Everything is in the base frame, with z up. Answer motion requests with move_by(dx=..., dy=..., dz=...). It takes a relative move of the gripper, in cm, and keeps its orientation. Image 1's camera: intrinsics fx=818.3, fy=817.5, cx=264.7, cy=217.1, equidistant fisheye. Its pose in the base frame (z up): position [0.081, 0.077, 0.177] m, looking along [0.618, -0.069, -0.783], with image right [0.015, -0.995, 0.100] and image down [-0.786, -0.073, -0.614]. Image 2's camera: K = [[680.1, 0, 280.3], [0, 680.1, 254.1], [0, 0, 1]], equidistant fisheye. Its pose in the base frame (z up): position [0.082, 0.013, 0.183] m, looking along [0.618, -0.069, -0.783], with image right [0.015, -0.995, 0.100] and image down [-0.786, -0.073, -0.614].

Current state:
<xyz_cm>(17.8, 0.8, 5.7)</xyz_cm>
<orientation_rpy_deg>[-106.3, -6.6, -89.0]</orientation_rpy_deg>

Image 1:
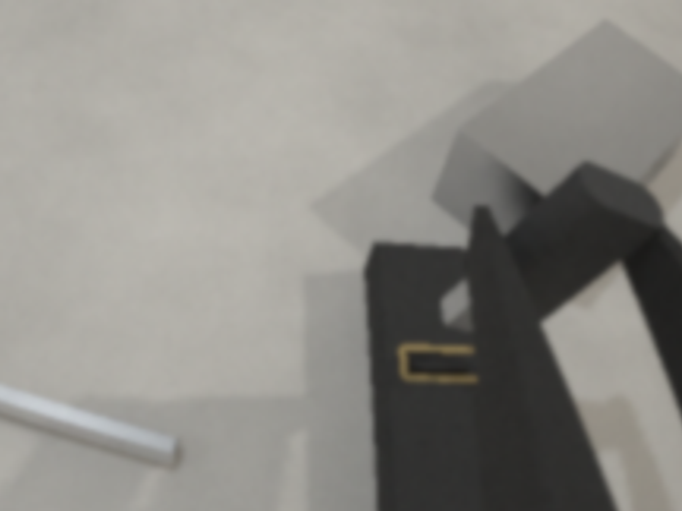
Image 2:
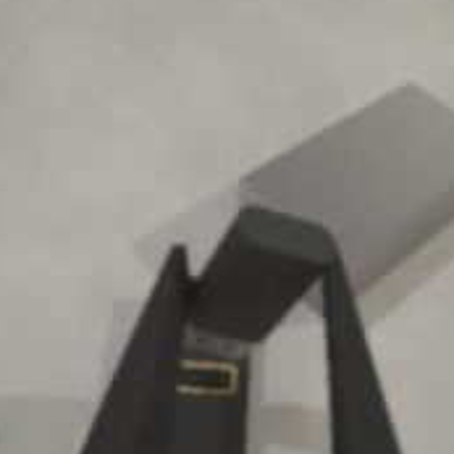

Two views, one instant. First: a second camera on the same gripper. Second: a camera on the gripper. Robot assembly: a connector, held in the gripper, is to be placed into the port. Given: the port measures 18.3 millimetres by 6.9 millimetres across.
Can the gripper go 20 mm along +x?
move_by(dx=2.0, dy=0.0, dz=0.0)
